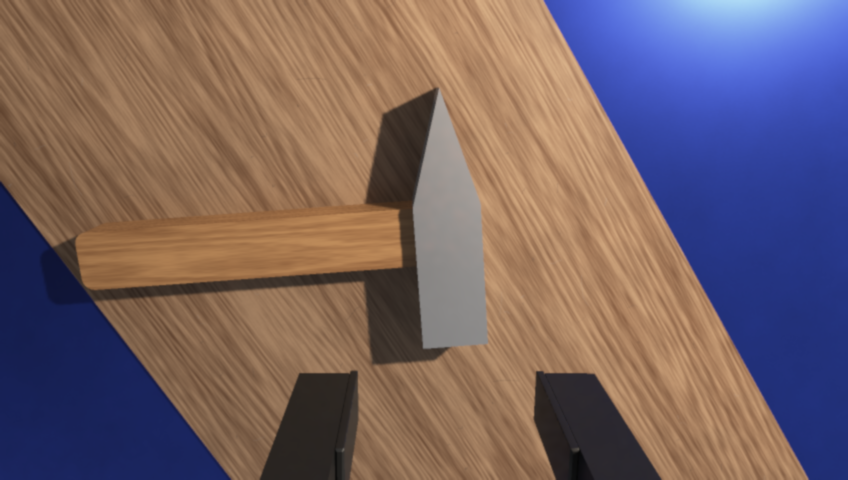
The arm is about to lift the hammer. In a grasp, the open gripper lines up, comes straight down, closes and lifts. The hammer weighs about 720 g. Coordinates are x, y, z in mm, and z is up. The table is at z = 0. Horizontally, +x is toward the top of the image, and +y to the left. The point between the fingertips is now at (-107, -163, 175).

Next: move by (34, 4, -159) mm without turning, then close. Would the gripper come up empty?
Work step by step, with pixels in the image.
Open fingertips: (371, 173) and (466, 174)
Their height above the table: 15 mm
Way in: a finger hits the hammer at (470, 175).
Answer: Yes

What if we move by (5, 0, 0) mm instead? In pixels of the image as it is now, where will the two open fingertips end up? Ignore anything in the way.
(357, 376) and (535, 377)
